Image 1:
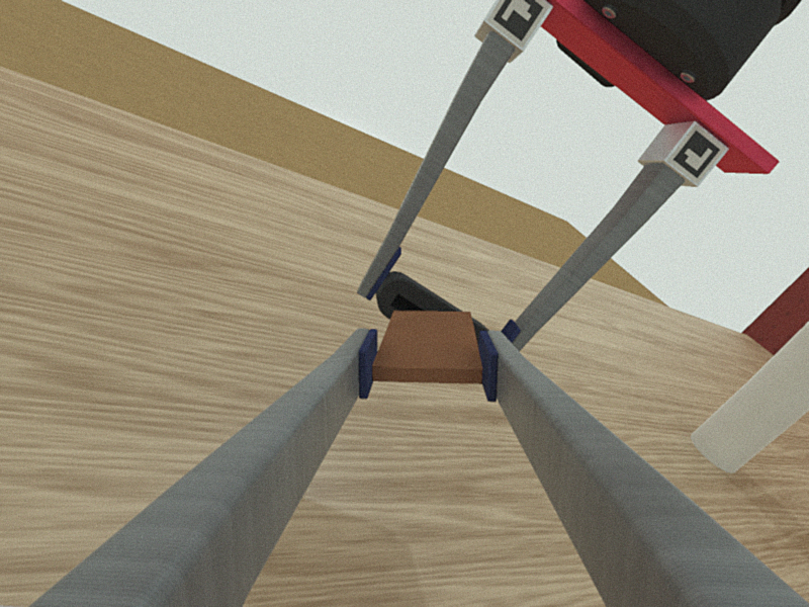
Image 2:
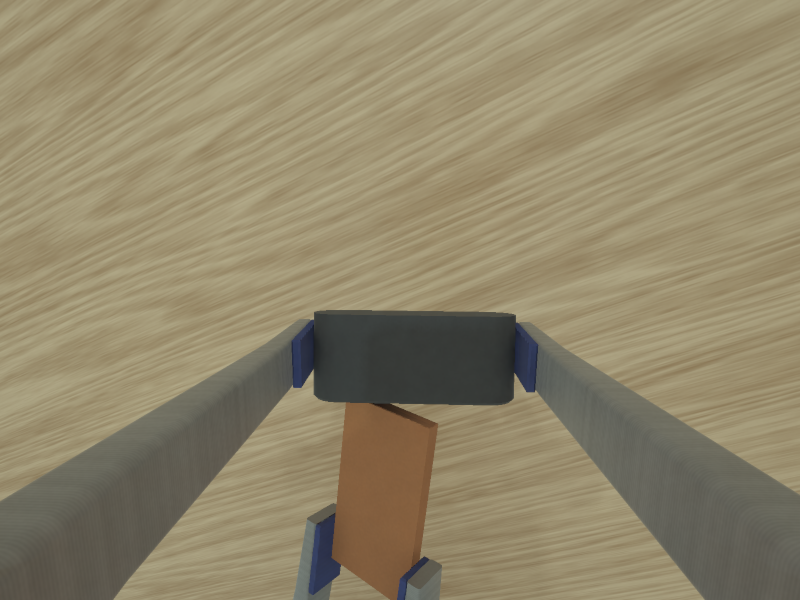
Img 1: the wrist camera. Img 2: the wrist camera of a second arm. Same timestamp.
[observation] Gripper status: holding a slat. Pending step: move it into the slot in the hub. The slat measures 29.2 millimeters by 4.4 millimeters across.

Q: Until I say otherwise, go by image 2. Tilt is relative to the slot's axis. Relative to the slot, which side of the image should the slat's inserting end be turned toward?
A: Left
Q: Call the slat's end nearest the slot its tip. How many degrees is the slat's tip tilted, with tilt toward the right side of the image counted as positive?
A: 5°
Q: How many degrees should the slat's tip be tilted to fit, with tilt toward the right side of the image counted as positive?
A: -5°
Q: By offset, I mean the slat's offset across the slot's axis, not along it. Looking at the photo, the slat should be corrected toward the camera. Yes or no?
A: No
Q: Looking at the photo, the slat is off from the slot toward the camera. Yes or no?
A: Yes
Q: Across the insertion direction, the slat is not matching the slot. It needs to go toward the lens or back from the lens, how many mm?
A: Back from the lens, 2.5 mm.
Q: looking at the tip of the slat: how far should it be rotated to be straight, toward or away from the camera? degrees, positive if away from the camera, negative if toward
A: +9°
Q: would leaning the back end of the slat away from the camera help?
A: no
